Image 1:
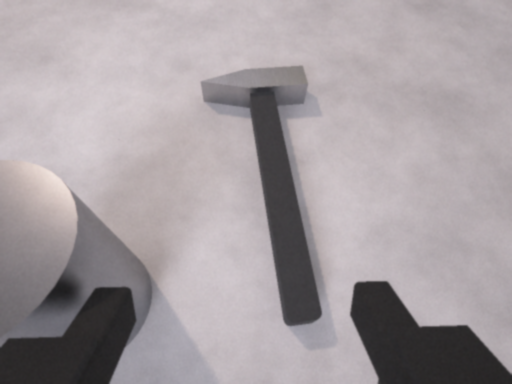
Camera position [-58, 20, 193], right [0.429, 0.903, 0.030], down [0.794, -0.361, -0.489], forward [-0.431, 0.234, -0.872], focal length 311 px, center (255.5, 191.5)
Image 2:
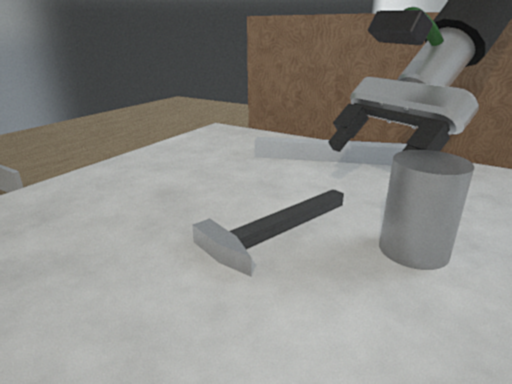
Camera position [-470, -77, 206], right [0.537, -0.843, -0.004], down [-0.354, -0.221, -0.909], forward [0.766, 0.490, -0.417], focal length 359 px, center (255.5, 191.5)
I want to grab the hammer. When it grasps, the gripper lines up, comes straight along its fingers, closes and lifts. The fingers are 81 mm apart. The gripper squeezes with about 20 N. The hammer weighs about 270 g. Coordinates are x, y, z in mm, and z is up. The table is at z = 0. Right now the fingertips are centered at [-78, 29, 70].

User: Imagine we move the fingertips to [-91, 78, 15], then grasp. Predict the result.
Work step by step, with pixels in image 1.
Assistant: Open fingertips: [243, 260] and [380, 258]
Their height above the table: 15 mm
Way in: clear.
The fingers overlap it by 12 mm from their tips.
Width at the pads: 20 mm
Once gripped, the pads press on it about 10° from head-on.
Weight: about 270 g
Center of mass: [264, 97]
That's more twist than the pads can resist.
Answer: It swings in the fingers, since they grip too far from its center of mass.
